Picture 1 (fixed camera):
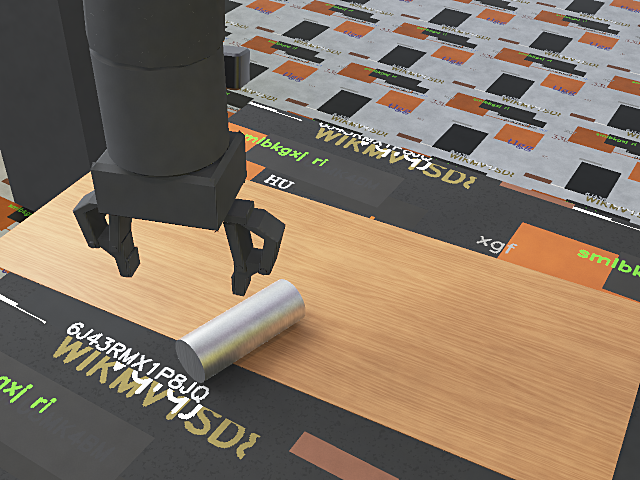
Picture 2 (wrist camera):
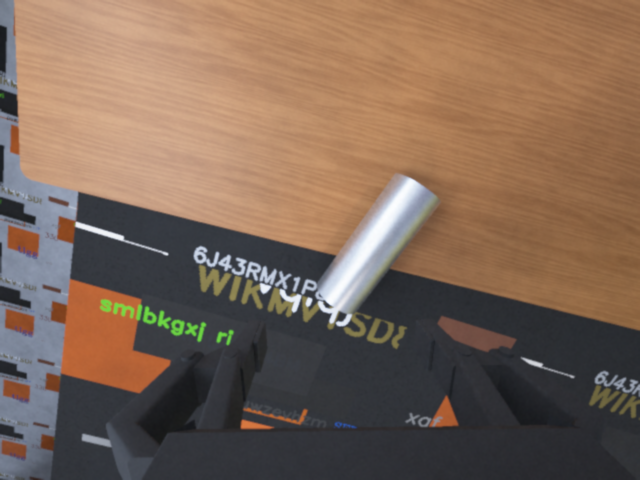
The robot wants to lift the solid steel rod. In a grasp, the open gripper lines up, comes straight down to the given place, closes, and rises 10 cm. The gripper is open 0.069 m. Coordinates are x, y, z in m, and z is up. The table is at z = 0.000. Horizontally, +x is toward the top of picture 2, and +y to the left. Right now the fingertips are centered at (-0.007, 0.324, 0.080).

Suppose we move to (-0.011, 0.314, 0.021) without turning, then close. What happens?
It slips out of the fingers as they lift.

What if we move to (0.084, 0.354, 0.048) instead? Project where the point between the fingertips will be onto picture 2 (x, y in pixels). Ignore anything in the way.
(278, 135)

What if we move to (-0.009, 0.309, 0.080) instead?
(373, 337)
